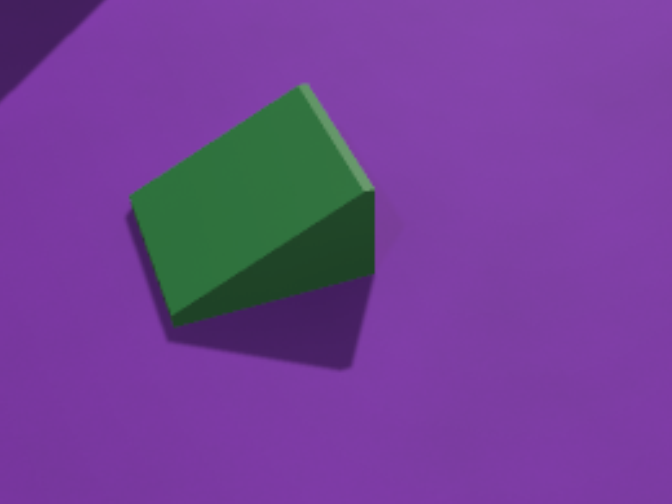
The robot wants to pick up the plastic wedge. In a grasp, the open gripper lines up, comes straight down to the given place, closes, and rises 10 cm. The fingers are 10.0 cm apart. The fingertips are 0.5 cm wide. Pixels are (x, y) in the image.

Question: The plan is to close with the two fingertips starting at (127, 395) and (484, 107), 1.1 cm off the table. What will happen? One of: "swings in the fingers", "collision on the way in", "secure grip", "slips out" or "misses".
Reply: slips out
